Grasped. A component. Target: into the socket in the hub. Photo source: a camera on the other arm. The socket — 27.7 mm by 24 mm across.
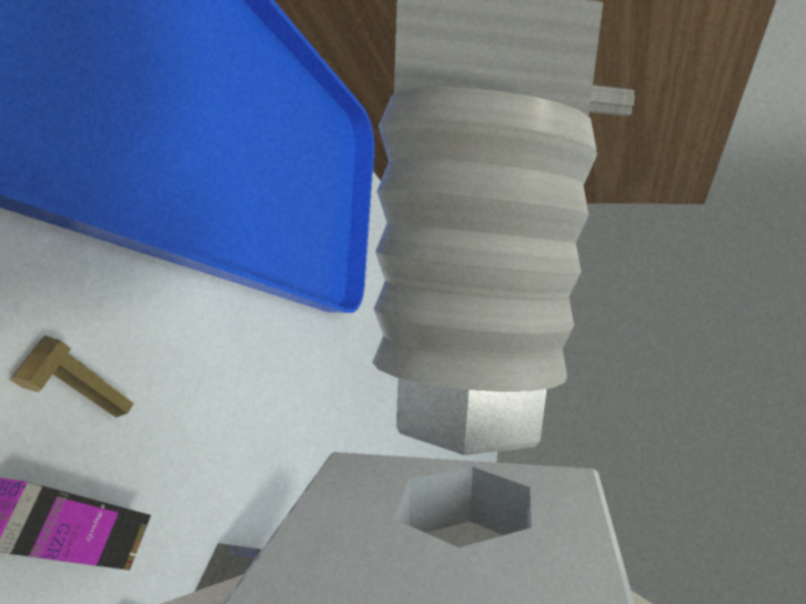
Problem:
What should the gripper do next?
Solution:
Tilt the component's back end 2° left and 5° towards the camera, pivoting on its tip. Shift the component 4.0 mm away from the camera. Then slide it straight in.

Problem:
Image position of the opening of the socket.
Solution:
(466, 502)

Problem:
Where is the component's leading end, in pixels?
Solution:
(470, 427)

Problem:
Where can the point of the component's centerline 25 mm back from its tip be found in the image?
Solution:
(483, 275)

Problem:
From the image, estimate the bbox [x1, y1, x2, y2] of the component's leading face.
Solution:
[401, 406, 535, 454]

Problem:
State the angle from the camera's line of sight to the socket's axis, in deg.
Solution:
58

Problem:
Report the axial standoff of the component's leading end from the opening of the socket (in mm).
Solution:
17.1

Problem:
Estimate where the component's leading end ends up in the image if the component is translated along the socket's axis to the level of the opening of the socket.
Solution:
(467, 514)

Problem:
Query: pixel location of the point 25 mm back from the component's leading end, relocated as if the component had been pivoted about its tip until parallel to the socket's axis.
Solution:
(477, 276)

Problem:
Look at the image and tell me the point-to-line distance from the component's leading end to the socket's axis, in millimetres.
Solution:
4.1
